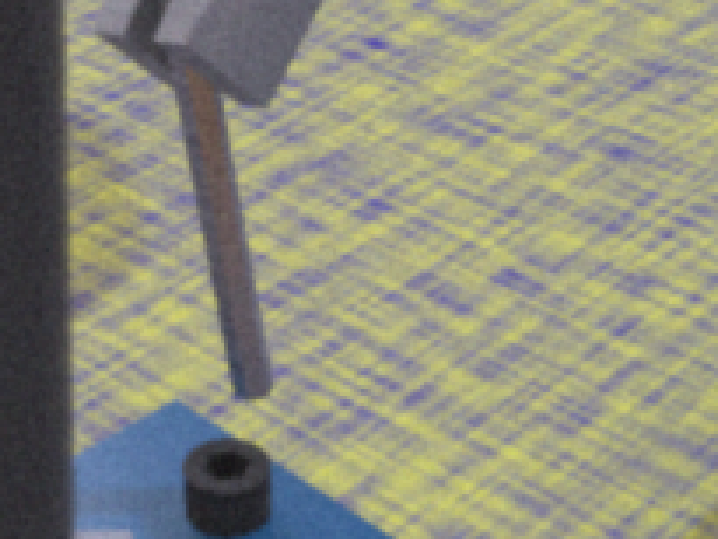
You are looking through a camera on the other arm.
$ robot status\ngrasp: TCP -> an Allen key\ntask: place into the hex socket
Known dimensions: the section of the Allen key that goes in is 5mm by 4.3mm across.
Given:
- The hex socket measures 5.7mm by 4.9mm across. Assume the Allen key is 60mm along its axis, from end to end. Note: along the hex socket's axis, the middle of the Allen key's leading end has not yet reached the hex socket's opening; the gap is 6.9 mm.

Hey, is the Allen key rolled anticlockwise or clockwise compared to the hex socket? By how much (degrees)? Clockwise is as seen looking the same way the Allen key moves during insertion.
Can't tell exactly from this view: somewhere between 8 degrees clockwise and 23 degrees anticlockwise. I'd look again from closer, or from another side.

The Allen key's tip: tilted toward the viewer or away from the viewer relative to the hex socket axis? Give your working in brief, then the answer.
If it were straight, the Allen key would be seen about 54° from end-on
It's seen about 63° from end-on
Its top leans 63 - 54 = 9° away from the viewer, so its tip points toward the viewer
So: Toward

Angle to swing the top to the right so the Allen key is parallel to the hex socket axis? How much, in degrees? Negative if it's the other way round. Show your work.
Tip at (254,392)
30 mm back along its center line: (209,152)
If it were straight, that would be at (248,168)
The difference has a component of 38.9 px to the left
At about 9.17 px/mm, that's 38.9 / 9.17 = 4.2 mm
Its top leans asin(4.2 / 30) = 8° that way, so its tip points to the right
So: 8

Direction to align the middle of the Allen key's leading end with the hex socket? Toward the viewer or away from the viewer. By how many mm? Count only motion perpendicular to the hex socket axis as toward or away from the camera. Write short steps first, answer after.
Tip at (254,392), hex socket at (226,464)
Gap along the axis ≈ 6.9 mm
Pushed straight in, it lands at (255,438)
Its miss has a component of 25.5 px away from the viewer
Scale that way ≈ 5.15 px/mm
Offset = 25.5 / 5.15 = 5.0 mm
So: Toward, 5.0 mm

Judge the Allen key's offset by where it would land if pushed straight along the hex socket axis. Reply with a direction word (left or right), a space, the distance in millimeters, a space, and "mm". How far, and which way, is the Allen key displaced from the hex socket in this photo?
right 3.5 mm
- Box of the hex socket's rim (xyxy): [204, 451, 249, 479]
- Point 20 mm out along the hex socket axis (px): (221,325)
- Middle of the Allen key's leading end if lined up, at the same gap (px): (225,418)
